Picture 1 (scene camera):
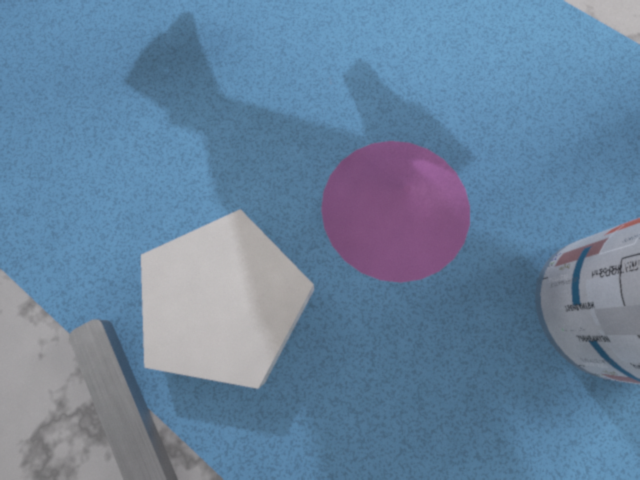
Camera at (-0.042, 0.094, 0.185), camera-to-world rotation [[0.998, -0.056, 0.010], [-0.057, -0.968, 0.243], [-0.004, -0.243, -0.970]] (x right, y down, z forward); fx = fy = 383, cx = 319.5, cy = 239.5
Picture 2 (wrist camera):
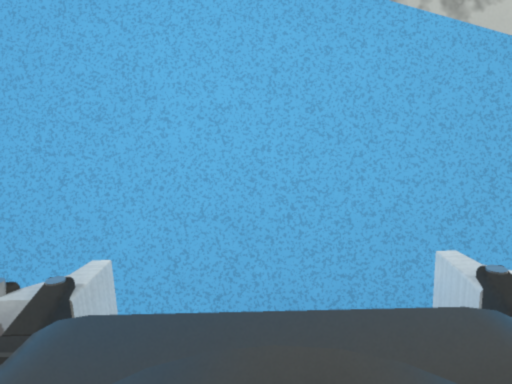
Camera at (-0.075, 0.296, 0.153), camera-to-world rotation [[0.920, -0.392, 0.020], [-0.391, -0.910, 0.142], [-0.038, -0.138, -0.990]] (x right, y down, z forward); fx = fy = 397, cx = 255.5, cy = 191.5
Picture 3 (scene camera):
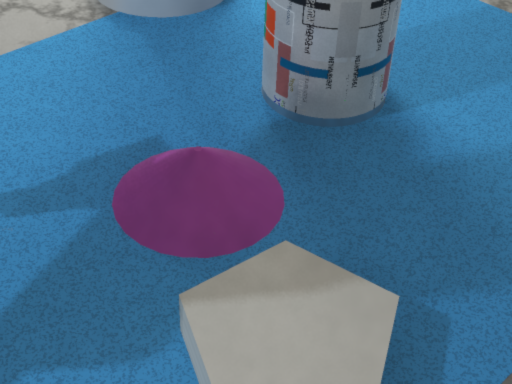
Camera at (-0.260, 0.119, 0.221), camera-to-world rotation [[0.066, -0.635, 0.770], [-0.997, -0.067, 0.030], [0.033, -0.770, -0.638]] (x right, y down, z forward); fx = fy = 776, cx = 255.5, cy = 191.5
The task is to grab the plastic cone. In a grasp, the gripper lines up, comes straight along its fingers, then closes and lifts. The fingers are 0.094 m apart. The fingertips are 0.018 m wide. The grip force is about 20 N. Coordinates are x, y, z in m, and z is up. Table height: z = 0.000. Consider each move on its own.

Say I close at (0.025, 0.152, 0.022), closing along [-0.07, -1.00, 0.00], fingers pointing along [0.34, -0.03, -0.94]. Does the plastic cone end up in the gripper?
No.

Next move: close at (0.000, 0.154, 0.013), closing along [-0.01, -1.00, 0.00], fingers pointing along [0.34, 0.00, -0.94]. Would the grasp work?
No.
